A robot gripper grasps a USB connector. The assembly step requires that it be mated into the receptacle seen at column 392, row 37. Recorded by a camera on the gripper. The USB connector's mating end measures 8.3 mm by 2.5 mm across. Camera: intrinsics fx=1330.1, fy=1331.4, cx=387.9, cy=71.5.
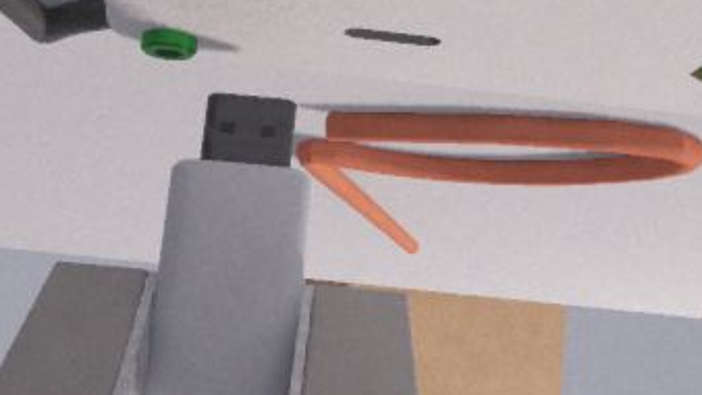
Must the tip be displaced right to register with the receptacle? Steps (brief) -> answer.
Tip at [252, 98], receptacle at [392, 37]
Gap along the axis ≈ 3.5 mm
Pushed straight in, it lands at [256, 62]
Its miss has a component of 133.8 px left
Scale that way ≈ 11.15 px/mm
Offset = 133.8 / 11.15 = 12.0 mm
Answer: yes
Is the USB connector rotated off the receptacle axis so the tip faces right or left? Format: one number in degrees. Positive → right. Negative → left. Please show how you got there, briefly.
Tip at [252, 98]
20 mm back along its center line: [227, 315]
If it were straight, that would be at [231, 316]
The difference has a component of 4.1 px left
At about 11.36 px/mm, that's 4.1 / 11.36 = 0.4 mm
Its back end leans asin(0.4 / 20) = 1° that way, so its tip points right
Answer: 1
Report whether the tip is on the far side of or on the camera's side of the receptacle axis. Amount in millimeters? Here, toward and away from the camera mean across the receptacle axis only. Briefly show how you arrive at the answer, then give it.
Tip at [252, 98], receptacle at [392, 37]
Gap along the axis ≈ 3.5 mm
Pushed straight in, it lands at [256, 62]
Its miss has a component of 36.3 px away from the camera
Scale that way ≈ 3.32 px/mm
Offset = 36.3 / 3.32 = 10.9 mm
Answer: far side, 10.9 mm
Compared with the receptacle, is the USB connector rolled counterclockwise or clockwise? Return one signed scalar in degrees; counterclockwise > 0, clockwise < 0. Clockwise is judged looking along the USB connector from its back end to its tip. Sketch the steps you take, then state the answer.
Across its tip, its midline runs from [208, 94] to [296, 102]
Matched to the receptacle, that would run from [208, 92] to [296, 104]
So it's rolled about 8° counterclockwise
Answer: 8
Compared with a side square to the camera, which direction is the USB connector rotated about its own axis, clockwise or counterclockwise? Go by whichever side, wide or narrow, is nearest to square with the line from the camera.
counterclockwise
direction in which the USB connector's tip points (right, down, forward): [0.08, -0.95, 0.29]
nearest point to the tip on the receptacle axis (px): [390, 76]
